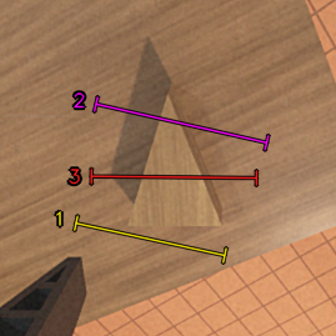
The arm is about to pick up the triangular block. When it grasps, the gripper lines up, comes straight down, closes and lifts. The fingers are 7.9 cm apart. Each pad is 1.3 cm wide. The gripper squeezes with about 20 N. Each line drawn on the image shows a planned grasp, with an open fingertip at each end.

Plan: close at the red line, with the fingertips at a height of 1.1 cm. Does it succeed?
Yes.
